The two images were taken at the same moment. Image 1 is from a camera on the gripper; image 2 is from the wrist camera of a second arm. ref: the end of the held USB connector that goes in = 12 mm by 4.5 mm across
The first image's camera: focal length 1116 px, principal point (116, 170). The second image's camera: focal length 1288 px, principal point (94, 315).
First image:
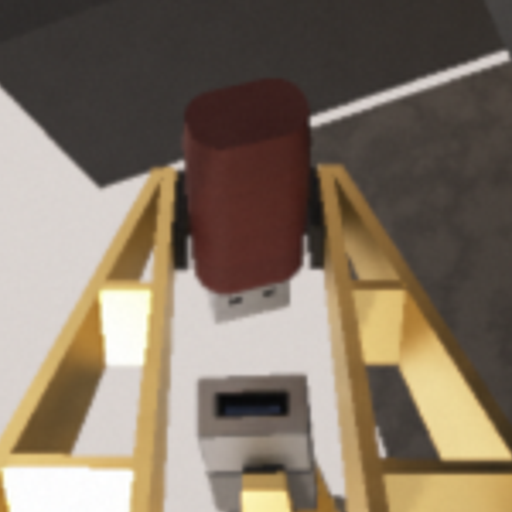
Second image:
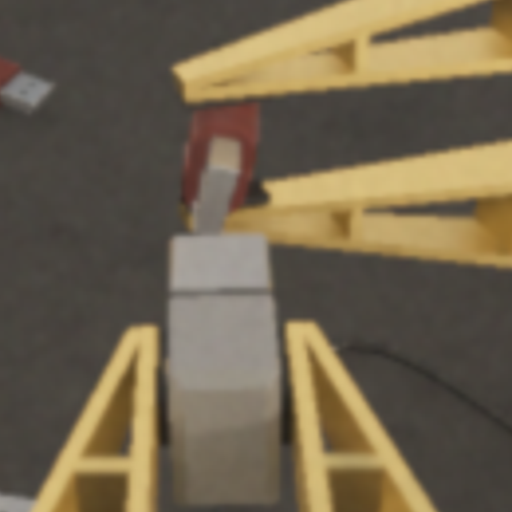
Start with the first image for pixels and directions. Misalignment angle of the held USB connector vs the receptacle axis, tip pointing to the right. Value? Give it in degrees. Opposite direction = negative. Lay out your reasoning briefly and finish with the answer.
Tip at (248, 304)
30 mm back along its center line: (247, 187)
If it were straight, that would be at (228, 177)
The difference has a component of 17.0 px to the right
At about 7.43 px/mm, that's 17.0 / 7.43 = 2.3 mm
Its back end leans asin(2.3 / 30) = 4° that way, so its tip points to the left
Final answer: -4

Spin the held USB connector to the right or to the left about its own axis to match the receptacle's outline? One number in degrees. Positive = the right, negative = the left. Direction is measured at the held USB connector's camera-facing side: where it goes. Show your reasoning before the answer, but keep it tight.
Across its tip, its midline runs from (211, 313) to (285, 295)
Matched to the receptacle, that would run from (209, 304) to (287, 304)
So it's rolled about 15° to the right
Final answer: -15

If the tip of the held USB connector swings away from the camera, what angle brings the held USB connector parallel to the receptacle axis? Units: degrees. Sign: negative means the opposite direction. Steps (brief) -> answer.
If it were straight, the held USB connector would be seen about 35° from end-on
It's seen about 32° from end-on
Its back end leans 35 - 32 = 3° nearer to the camera, so its tip points further from the camera
Final answer: -3

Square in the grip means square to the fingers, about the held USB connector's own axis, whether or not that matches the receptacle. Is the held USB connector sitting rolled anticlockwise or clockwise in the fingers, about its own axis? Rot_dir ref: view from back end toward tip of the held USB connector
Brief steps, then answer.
Across its tip, its midline runs from (211, 313) to (285, 295)
Square in the fingers, that would run from (209, 304) to (287, 304)
So it's rolled about 15° anticlockwise
Final answer: Anticlockwise
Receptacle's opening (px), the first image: (251, 404)
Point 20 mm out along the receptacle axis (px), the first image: (241, 341)
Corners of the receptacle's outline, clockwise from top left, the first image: (216, 392), (287, 390), (288, 415), (216, 418)
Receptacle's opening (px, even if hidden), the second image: (219, 298)
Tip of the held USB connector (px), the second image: (214, 203)
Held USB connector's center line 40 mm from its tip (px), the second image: (224, 112)
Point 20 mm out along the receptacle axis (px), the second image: (217, 223)
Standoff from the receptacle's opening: 29.9 mm
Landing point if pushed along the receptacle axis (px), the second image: (218, 311)
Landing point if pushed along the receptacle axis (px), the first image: (263, 402)

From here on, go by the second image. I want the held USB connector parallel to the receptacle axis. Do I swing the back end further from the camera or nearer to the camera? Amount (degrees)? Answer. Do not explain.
Nearer, 5 deg
